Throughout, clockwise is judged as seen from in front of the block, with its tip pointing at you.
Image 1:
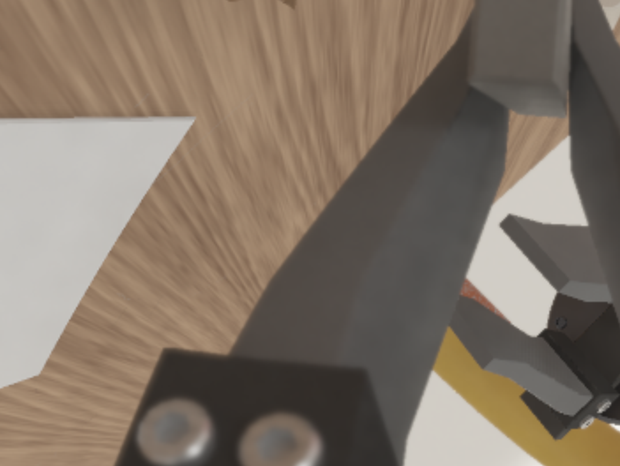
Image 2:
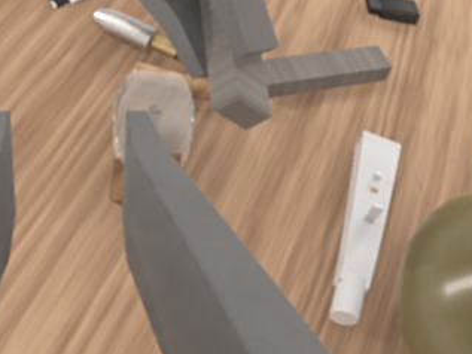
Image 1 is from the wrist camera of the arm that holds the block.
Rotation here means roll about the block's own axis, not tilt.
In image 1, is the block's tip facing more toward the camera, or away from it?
away
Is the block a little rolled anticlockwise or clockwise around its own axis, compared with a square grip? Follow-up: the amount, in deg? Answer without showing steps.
4° anticlockwise
